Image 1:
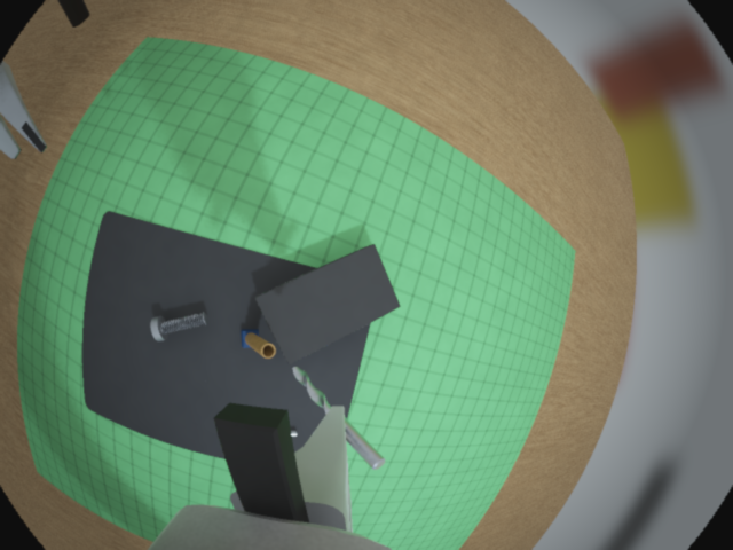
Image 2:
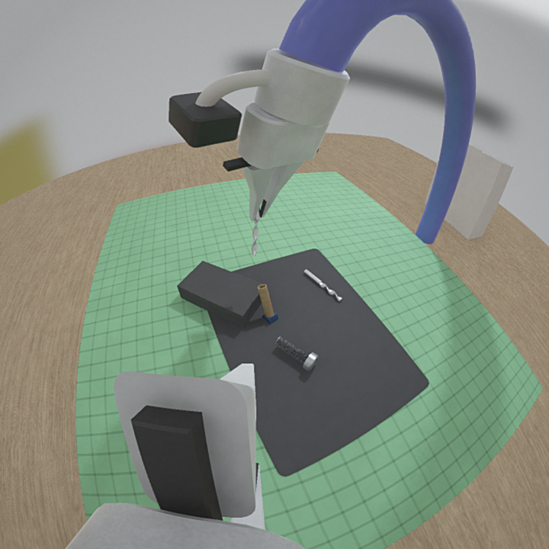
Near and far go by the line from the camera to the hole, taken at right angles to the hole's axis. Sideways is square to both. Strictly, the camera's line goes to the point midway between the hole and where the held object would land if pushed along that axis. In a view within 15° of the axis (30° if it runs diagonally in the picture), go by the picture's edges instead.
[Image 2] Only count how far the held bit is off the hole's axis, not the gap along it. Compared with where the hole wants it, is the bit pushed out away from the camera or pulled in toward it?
Pushed out

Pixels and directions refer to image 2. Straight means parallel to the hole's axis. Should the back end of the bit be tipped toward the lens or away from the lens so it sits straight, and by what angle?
Toward the lens, 9°

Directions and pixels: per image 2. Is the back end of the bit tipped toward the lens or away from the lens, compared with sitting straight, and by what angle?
Away from the lens, 9°

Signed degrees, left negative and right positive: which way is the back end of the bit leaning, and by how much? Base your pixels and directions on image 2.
+18°
